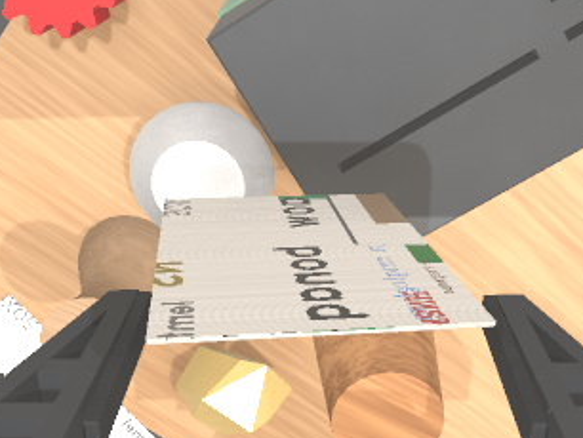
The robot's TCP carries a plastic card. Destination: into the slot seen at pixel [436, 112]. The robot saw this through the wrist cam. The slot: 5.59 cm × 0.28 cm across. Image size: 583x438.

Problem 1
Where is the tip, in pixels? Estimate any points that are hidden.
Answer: x=276, y=197
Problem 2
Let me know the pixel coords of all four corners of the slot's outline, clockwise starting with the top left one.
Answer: x=336, y=164, x=535, y=48, x=540, y=58, x=342, y=173
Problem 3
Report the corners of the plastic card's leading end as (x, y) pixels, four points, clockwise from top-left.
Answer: x=170, y=198, x=378, y=193, x=378, y=197, x=171, y=202
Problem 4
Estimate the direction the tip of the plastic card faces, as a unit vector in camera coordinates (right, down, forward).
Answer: [-0.16, -0.37, 0.91]
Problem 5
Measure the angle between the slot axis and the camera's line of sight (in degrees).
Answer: 16
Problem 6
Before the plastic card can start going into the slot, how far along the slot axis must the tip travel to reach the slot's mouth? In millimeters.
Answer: 9 mm
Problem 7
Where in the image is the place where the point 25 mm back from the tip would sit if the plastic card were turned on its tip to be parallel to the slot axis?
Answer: x=273, y=234
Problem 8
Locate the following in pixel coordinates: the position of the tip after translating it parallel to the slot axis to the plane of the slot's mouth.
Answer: x=277, y=186
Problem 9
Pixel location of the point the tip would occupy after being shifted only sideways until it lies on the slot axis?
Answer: x=441, y=121
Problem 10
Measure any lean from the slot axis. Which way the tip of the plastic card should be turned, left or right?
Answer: It should be turned to the right.
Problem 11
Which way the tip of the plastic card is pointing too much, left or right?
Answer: It points too much to the left.
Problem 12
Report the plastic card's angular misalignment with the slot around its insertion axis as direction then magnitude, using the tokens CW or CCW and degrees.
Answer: CW 32
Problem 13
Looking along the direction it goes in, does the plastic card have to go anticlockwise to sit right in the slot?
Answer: Yes
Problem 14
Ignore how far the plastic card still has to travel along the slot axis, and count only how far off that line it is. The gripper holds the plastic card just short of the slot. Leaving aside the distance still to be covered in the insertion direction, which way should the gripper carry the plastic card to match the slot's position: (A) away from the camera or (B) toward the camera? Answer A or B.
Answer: B
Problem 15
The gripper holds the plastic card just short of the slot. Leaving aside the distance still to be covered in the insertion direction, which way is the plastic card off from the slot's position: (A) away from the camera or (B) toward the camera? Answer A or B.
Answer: A
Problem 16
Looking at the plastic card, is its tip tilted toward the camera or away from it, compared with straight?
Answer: away
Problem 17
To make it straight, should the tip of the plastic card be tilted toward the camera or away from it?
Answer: The tip should be tilted 3° toward the camera.
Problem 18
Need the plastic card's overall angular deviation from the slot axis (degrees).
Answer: 8
